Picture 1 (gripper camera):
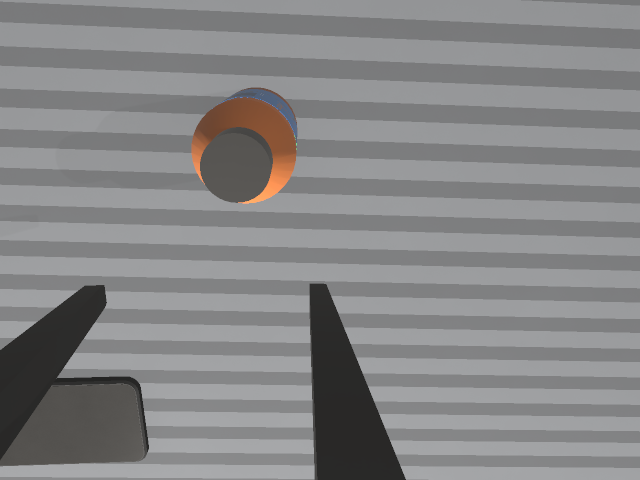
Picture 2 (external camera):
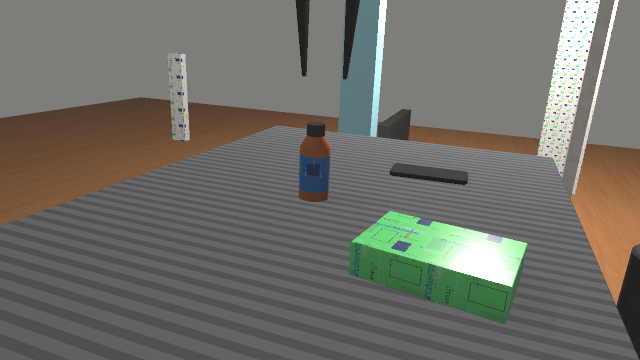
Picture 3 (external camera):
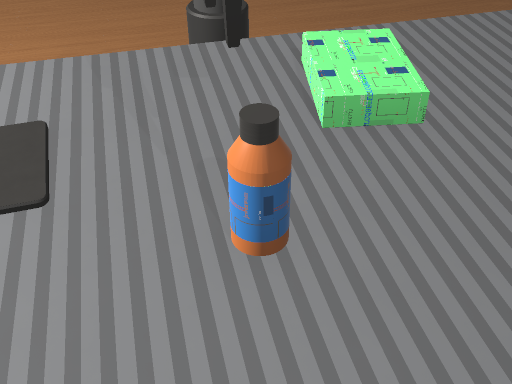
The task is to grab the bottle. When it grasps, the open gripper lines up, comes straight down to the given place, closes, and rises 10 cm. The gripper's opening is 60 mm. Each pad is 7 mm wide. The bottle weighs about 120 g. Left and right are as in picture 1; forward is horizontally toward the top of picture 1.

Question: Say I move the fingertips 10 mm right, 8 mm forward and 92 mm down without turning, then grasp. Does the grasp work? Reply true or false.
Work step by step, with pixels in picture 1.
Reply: Open fingertips: [194, 192] and [328, 191]
Their height above the table: 91 mm
Way in: clear.
The fingers overlap it by 26 mm from their tips.
They meet a corner or a slope.
That's too steep for friction to hold.
Answer: false

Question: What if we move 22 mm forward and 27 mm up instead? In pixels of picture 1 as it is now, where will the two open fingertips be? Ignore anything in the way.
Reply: [54, 255] and [310, 253]
